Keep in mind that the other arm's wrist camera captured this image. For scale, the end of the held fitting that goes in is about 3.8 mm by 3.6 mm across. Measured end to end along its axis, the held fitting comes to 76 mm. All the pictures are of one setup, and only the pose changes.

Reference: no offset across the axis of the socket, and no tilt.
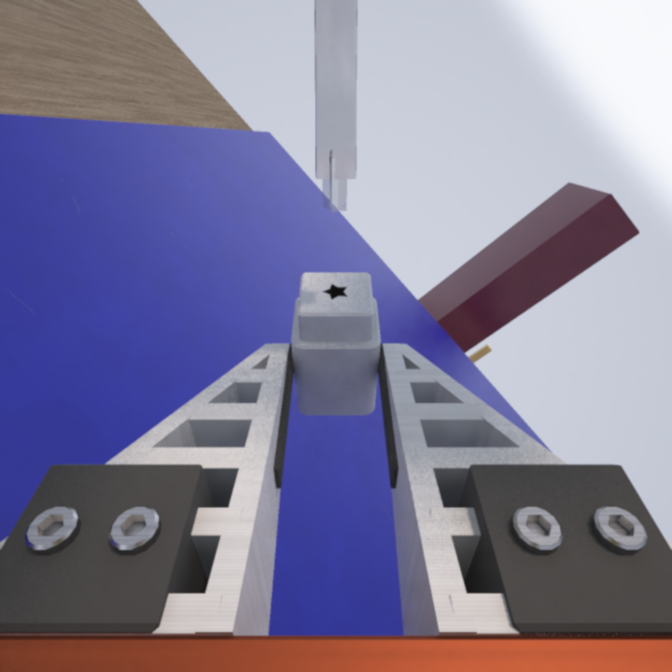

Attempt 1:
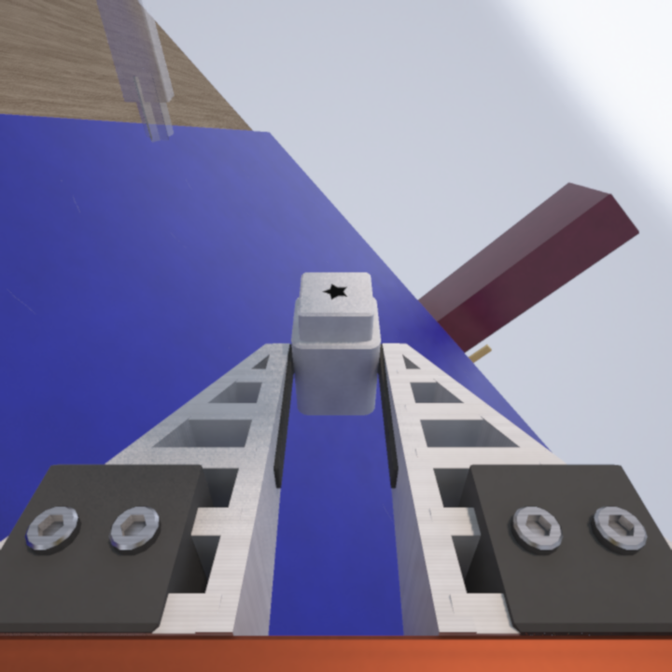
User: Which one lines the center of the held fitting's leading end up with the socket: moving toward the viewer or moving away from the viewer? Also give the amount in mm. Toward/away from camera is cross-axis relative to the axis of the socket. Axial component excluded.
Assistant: 6.2 mm toward
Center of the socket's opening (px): (336,291)

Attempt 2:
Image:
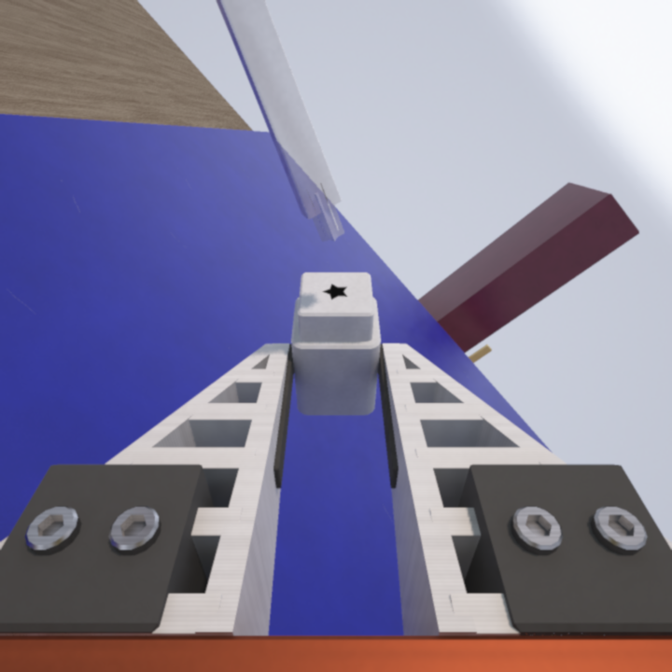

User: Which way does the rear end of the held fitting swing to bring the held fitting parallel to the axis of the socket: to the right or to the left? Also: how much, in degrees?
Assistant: 18.9° right

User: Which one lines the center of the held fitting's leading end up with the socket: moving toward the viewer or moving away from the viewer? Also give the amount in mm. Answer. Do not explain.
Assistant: 1.6 mm away
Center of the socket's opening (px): (336,291)

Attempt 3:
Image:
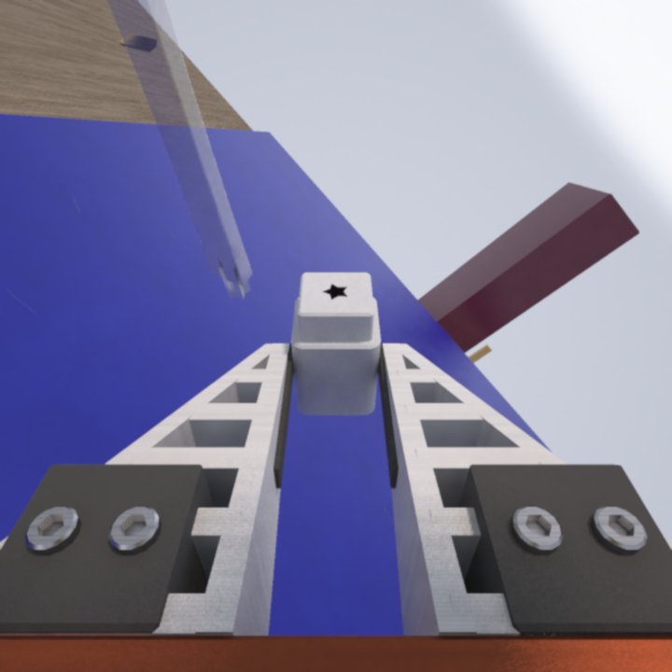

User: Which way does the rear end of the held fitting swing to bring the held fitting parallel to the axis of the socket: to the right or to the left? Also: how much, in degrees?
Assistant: 3.5° right
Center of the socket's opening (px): (336,291)

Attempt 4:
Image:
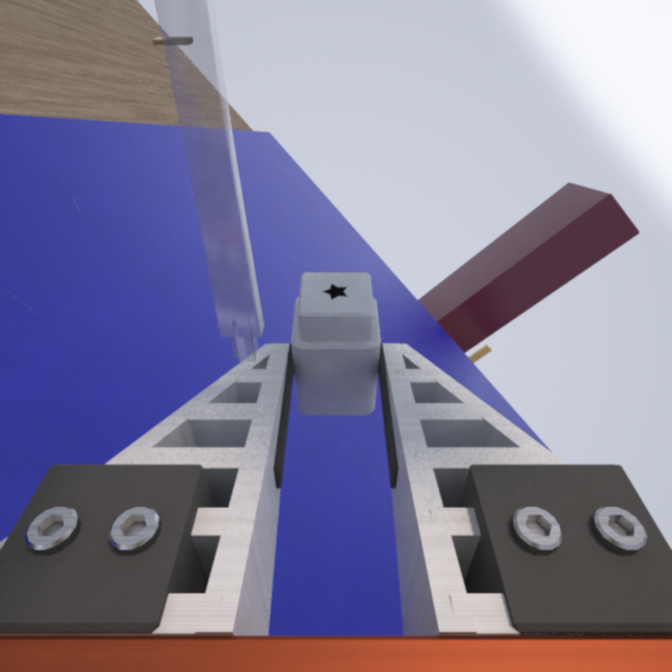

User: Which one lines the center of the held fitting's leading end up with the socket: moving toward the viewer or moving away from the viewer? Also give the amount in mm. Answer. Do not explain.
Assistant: 14.8 mm away
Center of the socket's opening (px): (336,291)

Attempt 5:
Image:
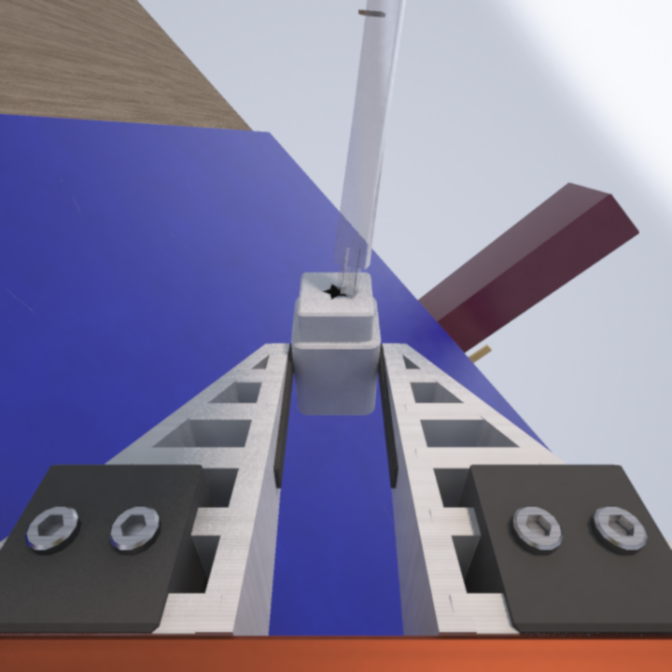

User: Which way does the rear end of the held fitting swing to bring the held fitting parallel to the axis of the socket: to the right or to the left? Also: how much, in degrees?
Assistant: 6.1° left

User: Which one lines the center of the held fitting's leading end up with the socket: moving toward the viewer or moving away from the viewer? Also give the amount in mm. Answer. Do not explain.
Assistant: 0.6 mm away
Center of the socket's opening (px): (336,291)

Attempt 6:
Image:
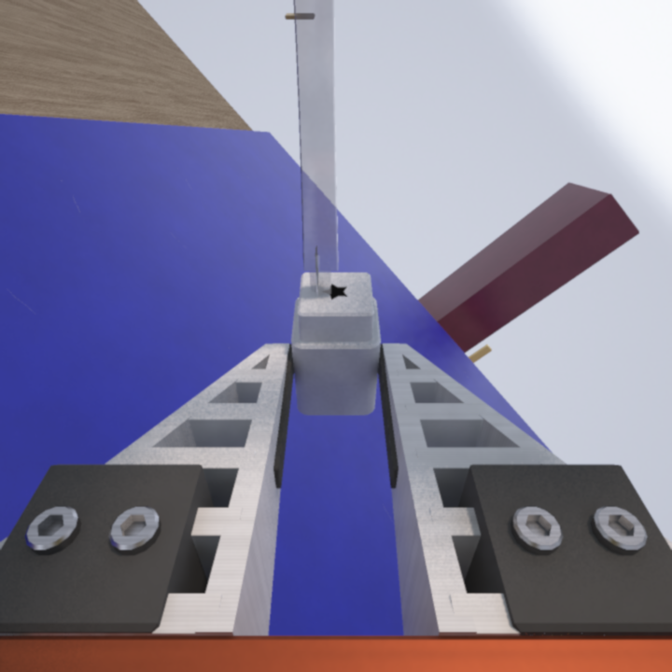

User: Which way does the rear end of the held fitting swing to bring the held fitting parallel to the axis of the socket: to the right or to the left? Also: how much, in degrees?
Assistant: 0.0°

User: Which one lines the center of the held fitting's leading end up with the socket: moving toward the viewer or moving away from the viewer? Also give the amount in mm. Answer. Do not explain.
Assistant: 0.2 mm toward
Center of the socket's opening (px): (336,291)

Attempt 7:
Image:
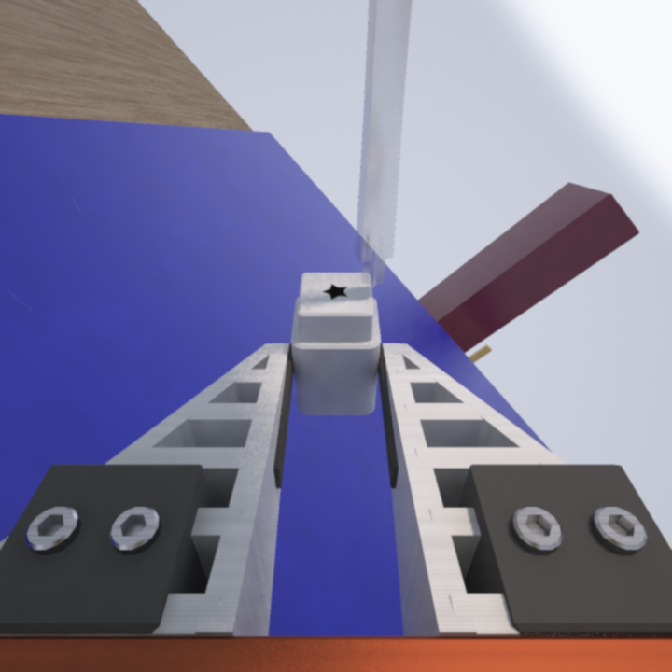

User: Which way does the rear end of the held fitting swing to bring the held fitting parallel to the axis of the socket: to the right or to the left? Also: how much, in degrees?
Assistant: 0.0°
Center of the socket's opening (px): (336,291)
